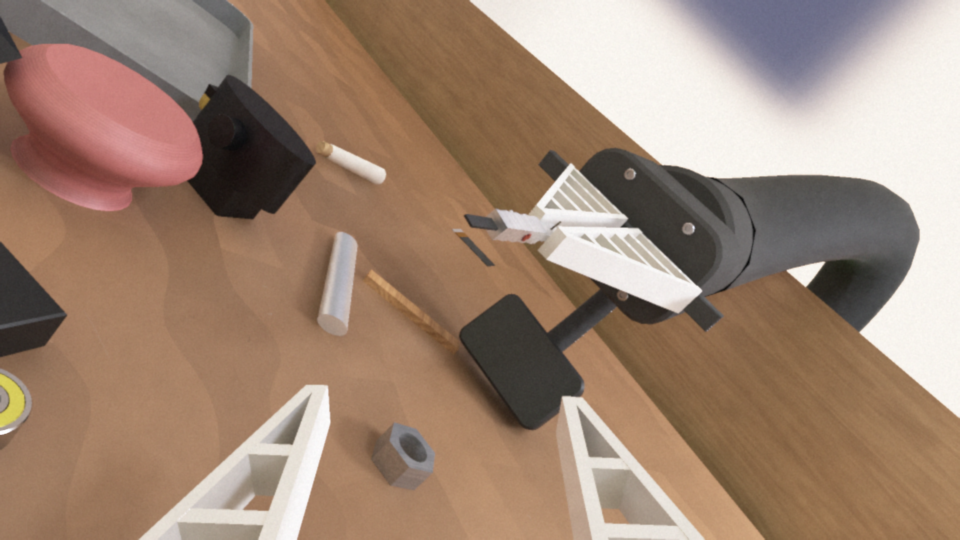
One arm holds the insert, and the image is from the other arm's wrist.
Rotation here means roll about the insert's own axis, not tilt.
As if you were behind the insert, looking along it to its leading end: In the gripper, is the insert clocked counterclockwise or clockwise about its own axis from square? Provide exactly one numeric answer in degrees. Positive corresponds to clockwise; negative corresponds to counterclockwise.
-11
